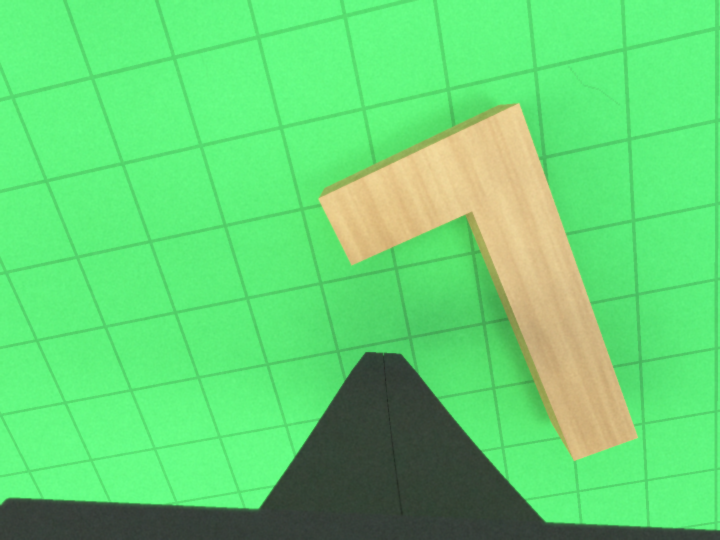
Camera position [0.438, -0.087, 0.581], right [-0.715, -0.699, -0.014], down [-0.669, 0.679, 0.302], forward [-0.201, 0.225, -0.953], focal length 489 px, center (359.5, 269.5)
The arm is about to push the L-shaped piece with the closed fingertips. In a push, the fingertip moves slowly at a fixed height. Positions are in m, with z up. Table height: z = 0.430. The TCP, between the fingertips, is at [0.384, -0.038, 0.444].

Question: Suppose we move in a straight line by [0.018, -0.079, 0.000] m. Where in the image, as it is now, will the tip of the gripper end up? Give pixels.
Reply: [544, 126]

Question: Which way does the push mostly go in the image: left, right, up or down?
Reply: up

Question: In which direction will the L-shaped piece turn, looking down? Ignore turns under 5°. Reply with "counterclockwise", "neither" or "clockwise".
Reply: clockwise

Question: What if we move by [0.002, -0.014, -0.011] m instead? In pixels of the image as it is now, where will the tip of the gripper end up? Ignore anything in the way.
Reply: [407, 312]

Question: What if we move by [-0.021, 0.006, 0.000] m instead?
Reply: [415, 411]

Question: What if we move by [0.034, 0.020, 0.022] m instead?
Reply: [239, 364]

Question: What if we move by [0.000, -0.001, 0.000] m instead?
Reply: [385, 355]
